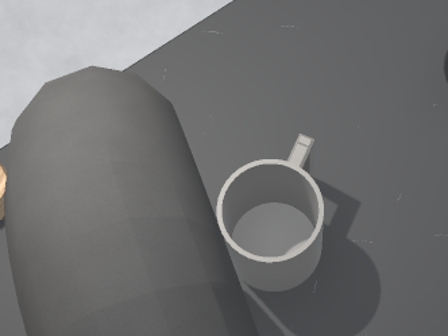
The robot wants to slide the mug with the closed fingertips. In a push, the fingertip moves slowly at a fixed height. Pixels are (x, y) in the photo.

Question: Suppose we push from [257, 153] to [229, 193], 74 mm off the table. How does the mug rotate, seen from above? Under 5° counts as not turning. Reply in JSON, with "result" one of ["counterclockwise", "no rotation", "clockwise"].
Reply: {"result": "counterclockwise"}

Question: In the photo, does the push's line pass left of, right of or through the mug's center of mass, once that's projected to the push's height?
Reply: Left of it

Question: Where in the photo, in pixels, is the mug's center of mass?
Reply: [276, 223]
